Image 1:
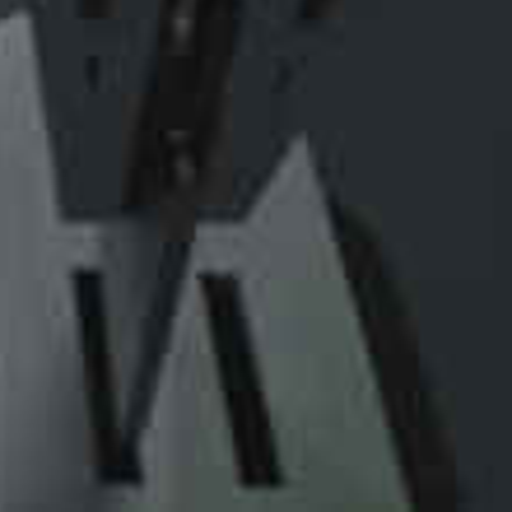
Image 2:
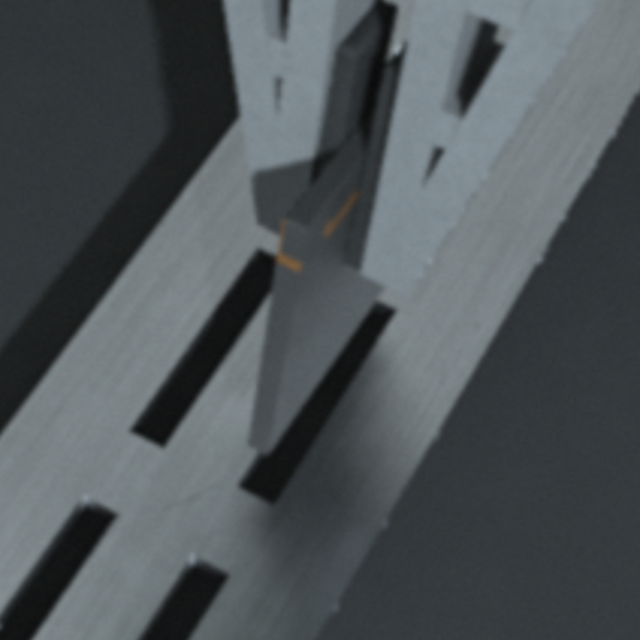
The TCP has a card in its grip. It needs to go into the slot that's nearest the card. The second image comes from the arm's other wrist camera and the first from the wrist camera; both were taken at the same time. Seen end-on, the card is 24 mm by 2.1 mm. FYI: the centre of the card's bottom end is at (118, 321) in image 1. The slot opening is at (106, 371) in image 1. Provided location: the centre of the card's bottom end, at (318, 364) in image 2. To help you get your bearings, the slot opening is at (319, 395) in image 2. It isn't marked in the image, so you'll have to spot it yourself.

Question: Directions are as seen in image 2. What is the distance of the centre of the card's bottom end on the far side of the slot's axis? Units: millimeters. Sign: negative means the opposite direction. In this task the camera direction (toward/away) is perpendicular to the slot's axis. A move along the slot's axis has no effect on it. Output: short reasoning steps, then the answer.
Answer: Image 2: lower end at (318, 364), slot at (319, 395)
Image 1: lower end at (118, 321), slot at (106, 371)
Let g be the gap along the axis, d the offset away from image 2's camera, and s the offset to the right in image 2
s ≈ -0.2 mm
In image 2 it looks 3.0 mm out along the axis: 0.51 g + 0.86 d = 3.0
In image 1 it looks 4.5 mm out along the axis: 0.67 g - 0.55 d - 0.5 s = 4.5
Solving: g = 6.3 mm, d = -0.3 mm
Final answer: -0.3

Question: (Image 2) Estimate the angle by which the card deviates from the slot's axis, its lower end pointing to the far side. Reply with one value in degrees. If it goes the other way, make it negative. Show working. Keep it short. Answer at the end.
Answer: Lower end at (318, 364)
30 mm back along its center line: (365, 147)
If it were straight, that would be at (328, 168)
The difference has a component of 23.7 px to the far side
At about 9.67 px/mm, that's 23.7 / 9.67 = 2.5 mm
Its top leans asin(2.5 / 30) = 5° that way, so its lower end points to the near side
Final answer: -5

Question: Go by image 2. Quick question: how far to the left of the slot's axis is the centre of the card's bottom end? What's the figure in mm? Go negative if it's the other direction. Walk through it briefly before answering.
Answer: Lower end at (318, 364), slot at (319, 395)
Gap along the axis ≈ 6.3 mm
Pushed straight in, it lands at (317, 397)
Its miss has a component of 2.4 px left
Scale that way ≈ 10.11 px/mm
Offset = 2.4 / 10.11 = 0.2 mm
Final answer: +0.2

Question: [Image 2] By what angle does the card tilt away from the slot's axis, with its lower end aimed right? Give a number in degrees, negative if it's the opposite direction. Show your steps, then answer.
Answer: Lower end at (318, 364)
30 mm back along its center line: (365, 147)
If it were straight, that would be at (328, 168)
The difference has a component of 36.0 px right
At about 12.7 px/mm, that's 36.0 / 12.7 = 2.8 mm
Its top leans asin(2.8 / 30) = 5° that way, so its lower end points left
Final answer: -5

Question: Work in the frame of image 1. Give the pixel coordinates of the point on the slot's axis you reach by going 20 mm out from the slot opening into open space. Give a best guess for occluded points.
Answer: (144, 209)

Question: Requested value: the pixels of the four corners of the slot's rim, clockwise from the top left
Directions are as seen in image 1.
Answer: (69, 267), (112, 268), (146, 487), (98, 487)

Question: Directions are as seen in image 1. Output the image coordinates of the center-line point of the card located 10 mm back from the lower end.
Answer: (133, 249)

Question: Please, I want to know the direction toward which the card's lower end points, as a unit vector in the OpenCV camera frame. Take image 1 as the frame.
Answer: [0.00, 0.61, 0.79]

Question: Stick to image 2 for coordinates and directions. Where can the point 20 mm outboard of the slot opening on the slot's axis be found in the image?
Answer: (325, 282)

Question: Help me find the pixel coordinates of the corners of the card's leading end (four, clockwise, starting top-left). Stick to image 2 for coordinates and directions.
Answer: (366, 279), (384, 288), (266, 457), (247, 446)

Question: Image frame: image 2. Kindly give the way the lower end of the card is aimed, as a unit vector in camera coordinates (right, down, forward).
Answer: [0.00, 0.61, 0.79]

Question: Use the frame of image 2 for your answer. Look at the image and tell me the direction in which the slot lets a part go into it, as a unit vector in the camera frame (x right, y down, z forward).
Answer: [0.10, 0.55, 0.83]

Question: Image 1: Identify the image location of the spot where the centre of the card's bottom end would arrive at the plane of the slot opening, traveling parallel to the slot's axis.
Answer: (107, 368)
